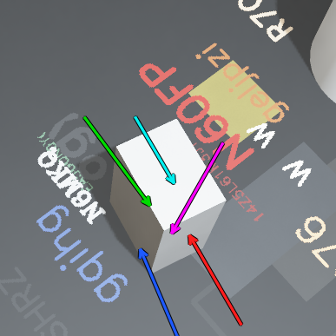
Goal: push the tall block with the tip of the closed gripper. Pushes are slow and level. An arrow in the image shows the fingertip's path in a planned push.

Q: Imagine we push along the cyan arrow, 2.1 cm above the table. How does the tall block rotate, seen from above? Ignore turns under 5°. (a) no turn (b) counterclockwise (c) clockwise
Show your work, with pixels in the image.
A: The push goes from (135, 117) to (173, 182).
In the image, it goes mostly down.
The center of mass is at (162, 201). Projected to the push's height, it's at (159, 212).
The push's line passes right of the center of mass.
Pushing down, right of the center of mass, turns it clockwise.
Answer: c
